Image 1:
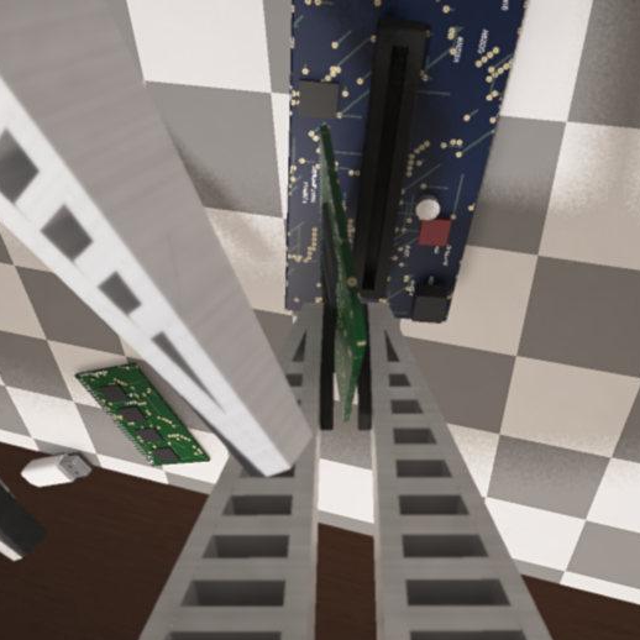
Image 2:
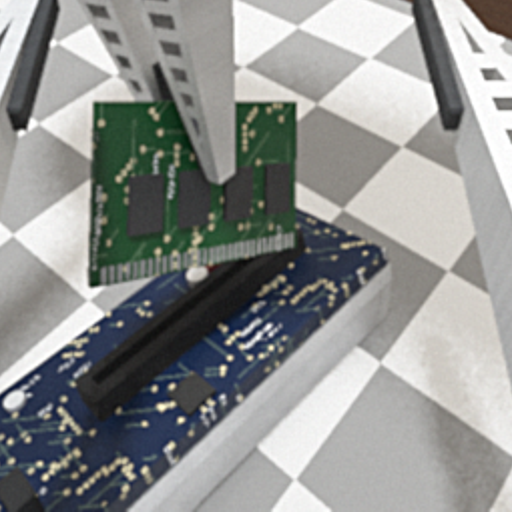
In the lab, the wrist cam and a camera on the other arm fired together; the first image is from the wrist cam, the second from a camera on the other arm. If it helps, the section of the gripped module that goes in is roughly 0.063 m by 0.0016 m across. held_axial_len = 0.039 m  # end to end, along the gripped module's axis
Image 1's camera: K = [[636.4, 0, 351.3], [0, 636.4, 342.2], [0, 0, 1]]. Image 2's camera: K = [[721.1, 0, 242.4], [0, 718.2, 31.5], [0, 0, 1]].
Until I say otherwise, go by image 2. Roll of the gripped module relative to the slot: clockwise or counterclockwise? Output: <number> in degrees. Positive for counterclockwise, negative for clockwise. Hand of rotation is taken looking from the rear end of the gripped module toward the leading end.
5
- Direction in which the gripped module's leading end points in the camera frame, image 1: [-0.16, -0.94, 0.31]
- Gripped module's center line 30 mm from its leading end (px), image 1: (345, 347)
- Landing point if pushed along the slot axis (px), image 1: (326, 172)
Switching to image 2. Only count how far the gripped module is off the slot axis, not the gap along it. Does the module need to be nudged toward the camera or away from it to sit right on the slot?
Away from it
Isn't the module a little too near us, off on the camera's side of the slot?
Yes
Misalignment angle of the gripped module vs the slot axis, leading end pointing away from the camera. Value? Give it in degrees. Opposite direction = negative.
-24
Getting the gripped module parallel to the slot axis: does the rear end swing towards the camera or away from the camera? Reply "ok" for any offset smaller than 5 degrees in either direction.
Towards
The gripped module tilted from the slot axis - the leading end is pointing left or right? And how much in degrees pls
Left, 19 degrees
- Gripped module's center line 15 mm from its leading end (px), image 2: (205, 201)
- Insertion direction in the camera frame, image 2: [0.22, 0.90, 0.38]
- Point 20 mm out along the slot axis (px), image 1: (384, 230)
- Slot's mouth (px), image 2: (197, 298)
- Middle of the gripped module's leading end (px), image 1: (323, 217)
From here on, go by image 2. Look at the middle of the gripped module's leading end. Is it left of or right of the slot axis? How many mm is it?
Right, 4 mm
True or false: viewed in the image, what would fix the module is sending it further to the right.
False
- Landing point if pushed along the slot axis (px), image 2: (224, 328)
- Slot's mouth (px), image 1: (382, 185)
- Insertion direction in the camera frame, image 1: [0.00, -0.68, 0.73]
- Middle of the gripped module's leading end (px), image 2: (204, 265)
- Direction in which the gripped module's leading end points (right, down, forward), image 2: [-0.01, 1.00, -0.08]
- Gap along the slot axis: 20 mm
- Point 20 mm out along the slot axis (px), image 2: (178, 239)
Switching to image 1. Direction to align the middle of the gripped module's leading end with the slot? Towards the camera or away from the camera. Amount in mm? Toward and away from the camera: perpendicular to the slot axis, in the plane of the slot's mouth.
Away, 4 mm
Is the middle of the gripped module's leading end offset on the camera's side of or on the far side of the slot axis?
Camera's side
